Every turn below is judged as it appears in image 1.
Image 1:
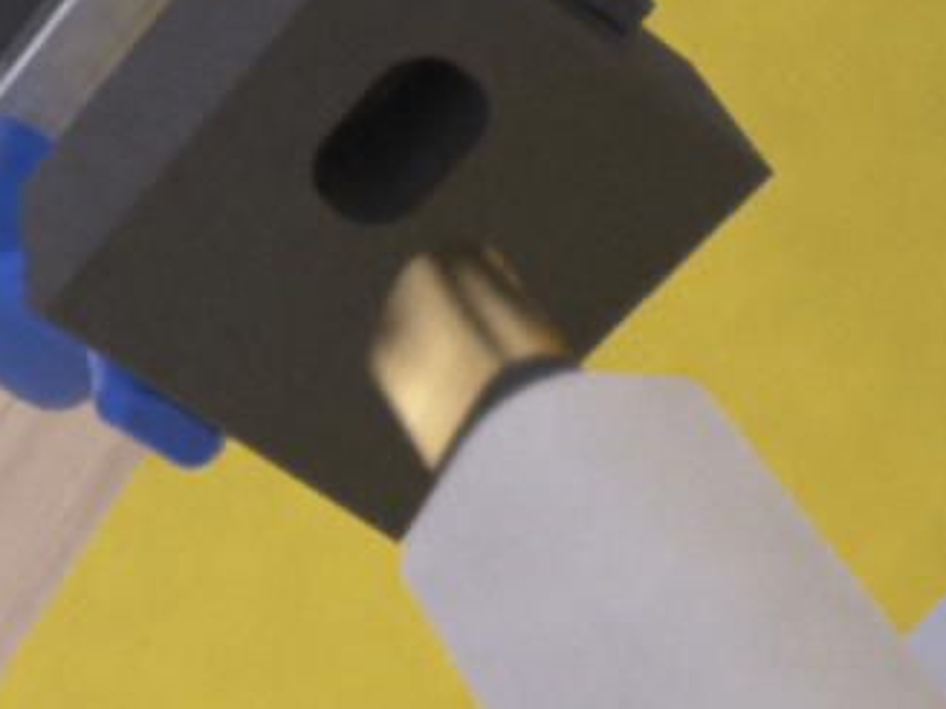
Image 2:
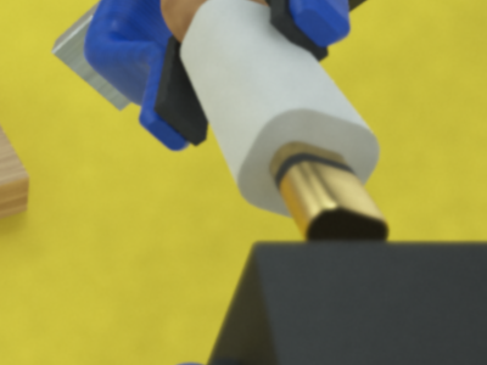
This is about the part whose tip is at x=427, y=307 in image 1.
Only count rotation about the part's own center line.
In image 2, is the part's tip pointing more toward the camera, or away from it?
Toward
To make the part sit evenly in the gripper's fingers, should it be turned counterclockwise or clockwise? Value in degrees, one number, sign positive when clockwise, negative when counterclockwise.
-21
